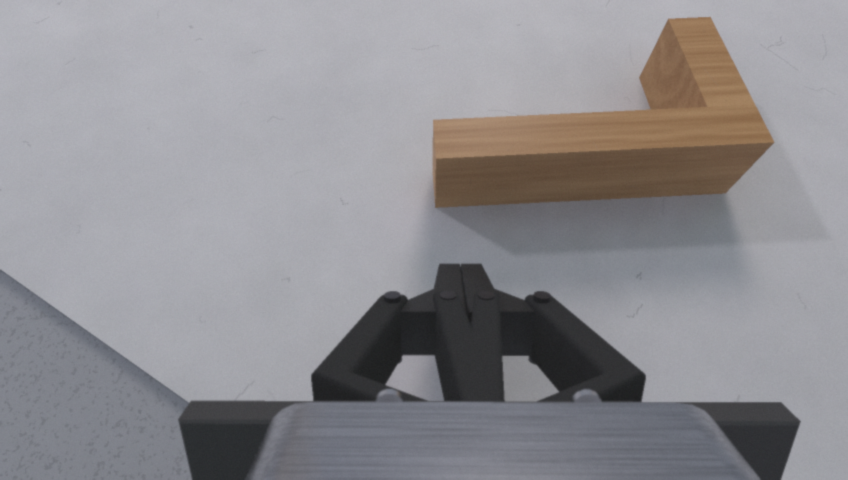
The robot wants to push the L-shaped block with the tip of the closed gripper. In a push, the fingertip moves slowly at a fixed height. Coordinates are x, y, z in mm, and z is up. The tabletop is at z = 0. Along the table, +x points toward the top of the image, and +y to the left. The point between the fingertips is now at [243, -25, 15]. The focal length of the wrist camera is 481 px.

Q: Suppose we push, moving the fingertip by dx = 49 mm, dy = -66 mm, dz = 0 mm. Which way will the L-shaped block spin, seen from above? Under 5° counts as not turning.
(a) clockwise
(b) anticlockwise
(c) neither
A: c
